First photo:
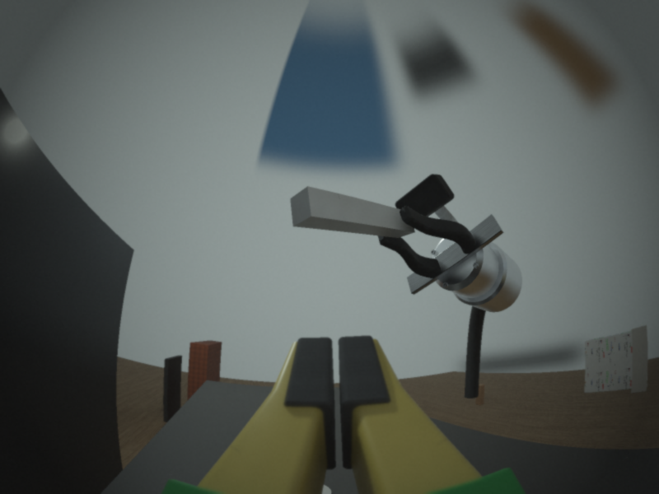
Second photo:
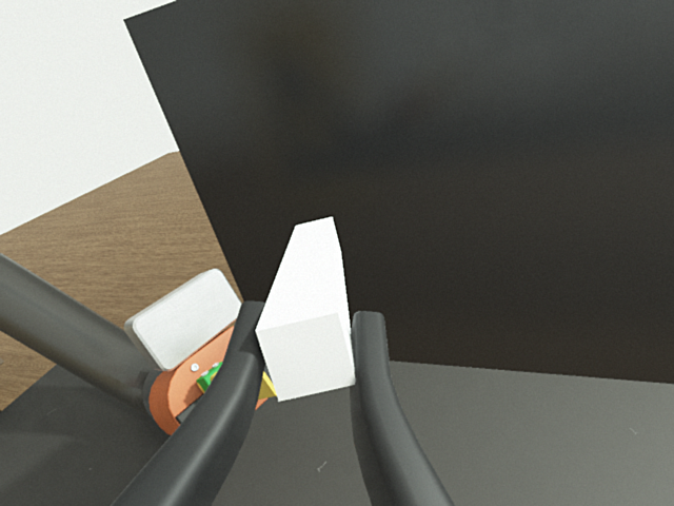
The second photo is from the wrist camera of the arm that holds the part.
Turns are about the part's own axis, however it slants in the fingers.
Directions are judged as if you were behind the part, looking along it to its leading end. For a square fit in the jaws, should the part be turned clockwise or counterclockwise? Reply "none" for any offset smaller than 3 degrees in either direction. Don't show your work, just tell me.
clockwise

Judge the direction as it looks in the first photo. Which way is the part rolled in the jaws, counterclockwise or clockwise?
clockwise

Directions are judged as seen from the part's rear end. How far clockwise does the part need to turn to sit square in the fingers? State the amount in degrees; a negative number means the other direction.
19

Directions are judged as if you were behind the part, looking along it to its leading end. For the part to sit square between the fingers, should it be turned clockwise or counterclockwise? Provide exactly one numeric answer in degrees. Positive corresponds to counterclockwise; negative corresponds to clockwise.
-19
